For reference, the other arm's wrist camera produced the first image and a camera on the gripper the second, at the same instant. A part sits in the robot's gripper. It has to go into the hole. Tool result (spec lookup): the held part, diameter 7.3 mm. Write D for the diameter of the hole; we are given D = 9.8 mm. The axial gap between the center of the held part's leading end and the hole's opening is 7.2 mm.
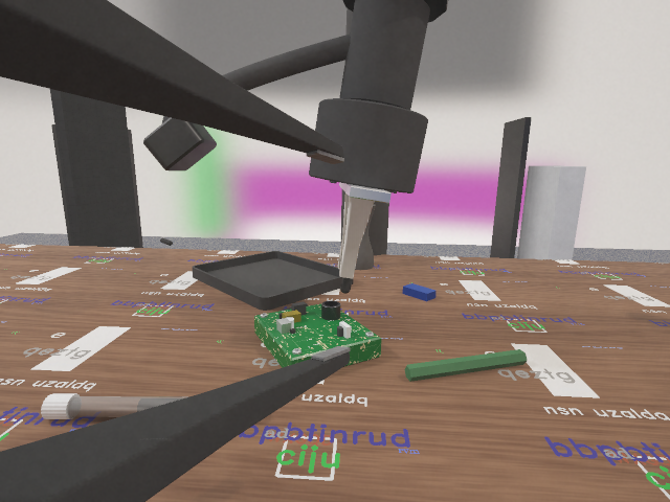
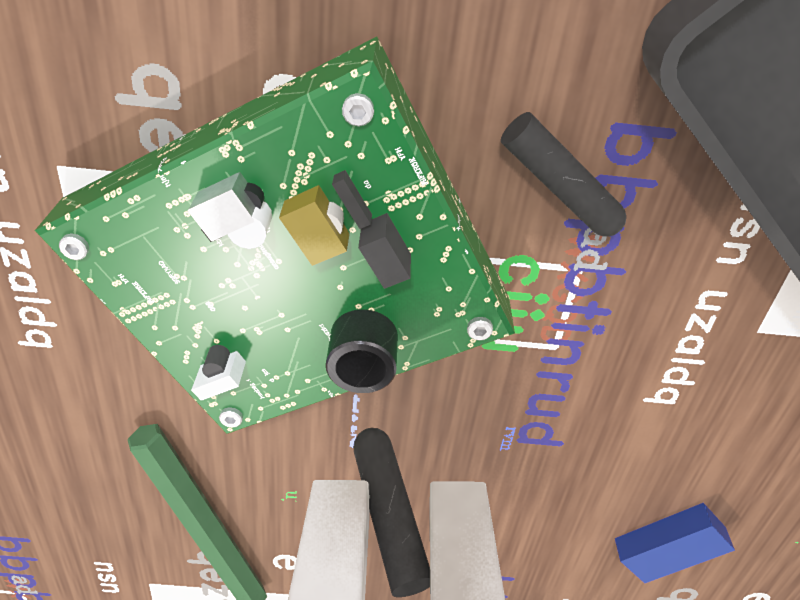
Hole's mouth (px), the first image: (331, 303)
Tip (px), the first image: (344, 293)
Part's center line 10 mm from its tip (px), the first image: (347, 279)
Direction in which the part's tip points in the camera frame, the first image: [-0.21, 0.97, -0.09]
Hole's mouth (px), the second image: (360, 369)
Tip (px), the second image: (367, 431)
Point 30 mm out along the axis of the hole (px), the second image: (347, 500)
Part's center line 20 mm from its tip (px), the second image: (396, 529)
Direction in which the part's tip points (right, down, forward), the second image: [-0.27, -0.73, 0.62]
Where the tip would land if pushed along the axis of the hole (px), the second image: (370, 403)
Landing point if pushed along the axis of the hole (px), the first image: (344, 302)
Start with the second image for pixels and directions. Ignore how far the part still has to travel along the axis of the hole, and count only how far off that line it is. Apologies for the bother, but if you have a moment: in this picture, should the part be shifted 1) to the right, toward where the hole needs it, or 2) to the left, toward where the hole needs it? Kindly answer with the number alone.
2
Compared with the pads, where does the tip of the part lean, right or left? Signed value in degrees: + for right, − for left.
-17
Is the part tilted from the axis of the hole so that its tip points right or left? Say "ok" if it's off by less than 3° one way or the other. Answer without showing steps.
Left
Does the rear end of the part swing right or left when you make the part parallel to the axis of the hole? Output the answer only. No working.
Left
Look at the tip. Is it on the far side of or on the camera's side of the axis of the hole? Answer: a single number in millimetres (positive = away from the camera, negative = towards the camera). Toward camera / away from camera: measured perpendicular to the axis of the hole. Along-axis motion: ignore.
9.2
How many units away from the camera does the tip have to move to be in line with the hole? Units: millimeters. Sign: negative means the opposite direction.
-9.2
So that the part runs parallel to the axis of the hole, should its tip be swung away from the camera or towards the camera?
Away
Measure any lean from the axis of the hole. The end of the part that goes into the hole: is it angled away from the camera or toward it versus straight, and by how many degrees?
Toward the camera, 11°
